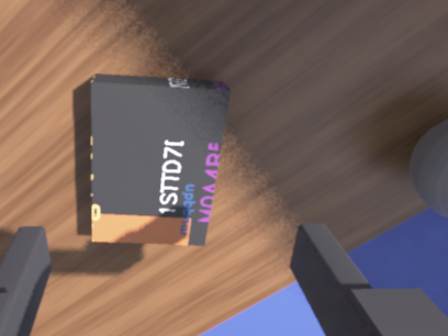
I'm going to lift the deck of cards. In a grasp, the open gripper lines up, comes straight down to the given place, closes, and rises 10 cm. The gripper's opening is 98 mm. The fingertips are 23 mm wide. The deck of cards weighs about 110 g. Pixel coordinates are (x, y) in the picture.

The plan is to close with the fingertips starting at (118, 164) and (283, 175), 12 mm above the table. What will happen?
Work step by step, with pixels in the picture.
Way in: a finger hits the deck of cards at (115, 152).
Answer: A finger hits the deck of cards on the way in.
